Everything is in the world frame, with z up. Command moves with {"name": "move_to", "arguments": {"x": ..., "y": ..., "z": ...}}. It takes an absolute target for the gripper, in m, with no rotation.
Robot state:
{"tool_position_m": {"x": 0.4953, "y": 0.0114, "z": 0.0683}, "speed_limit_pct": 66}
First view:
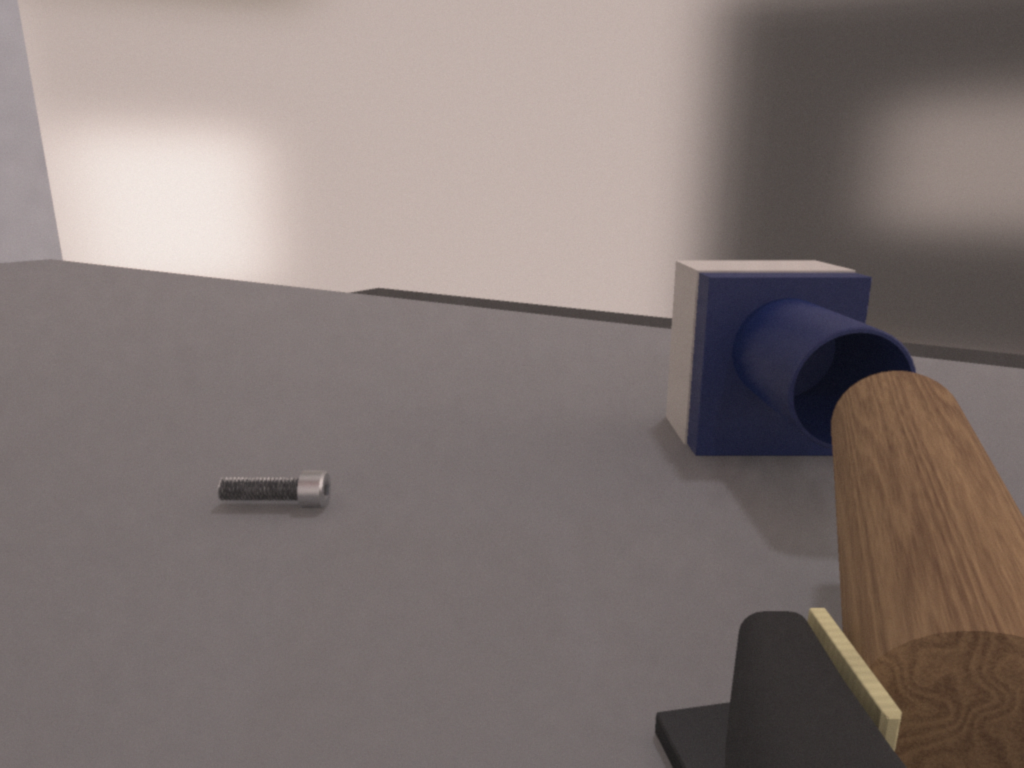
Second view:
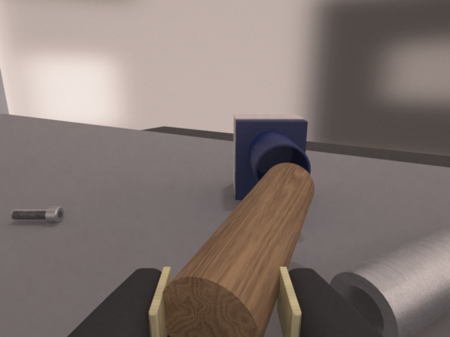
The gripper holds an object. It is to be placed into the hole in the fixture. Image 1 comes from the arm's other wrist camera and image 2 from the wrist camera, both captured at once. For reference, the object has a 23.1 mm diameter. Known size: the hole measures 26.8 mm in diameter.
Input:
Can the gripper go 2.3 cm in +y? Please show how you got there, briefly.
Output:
Now at {"x": 0.4953, "y": 0.0114, "z": 0.0683}
Move by {"x": 0.0000, "y": 0.0230, "z": 0.0000}
x: 0.4953 + 0.0000 = 0.4953
y: 0.0114 + 0.0230 = 0.0344
z: 0.0683 + 0.0000 = 0.0683
Final answer: {"name": "move_to", "arguments": {"x": 0.4953, "y": 0.0344, "z": 0.0683}}
